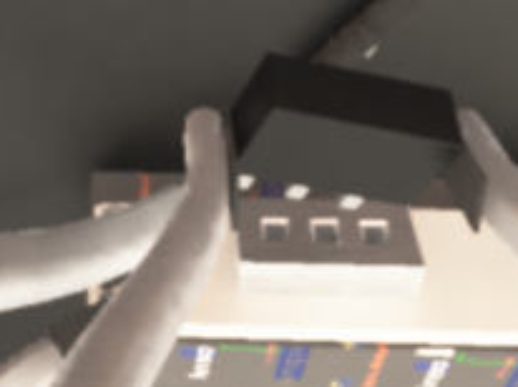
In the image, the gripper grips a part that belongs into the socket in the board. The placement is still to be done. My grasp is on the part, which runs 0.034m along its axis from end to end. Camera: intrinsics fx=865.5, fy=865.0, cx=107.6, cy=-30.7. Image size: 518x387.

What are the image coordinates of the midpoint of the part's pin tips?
[292, 189]
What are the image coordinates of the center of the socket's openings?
[325, 231]
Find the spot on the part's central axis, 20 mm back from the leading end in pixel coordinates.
[333, 139]
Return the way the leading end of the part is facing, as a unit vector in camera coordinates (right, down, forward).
[-0.25, 0.67, 0.70]
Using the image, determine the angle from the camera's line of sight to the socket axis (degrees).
39
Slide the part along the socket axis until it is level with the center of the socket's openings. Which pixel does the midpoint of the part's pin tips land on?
[276, 280]
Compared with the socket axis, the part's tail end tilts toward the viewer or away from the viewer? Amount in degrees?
5° toward
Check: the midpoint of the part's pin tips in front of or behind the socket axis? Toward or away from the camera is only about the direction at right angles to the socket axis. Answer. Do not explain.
in front
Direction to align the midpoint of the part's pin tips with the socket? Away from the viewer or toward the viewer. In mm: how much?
17.4 mm away
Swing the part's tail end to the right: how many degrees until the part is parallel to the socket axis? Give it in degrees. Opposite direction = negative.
-18
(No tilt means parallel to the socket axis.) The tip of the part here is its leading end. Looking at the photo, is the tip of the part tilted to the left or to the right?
To the left.
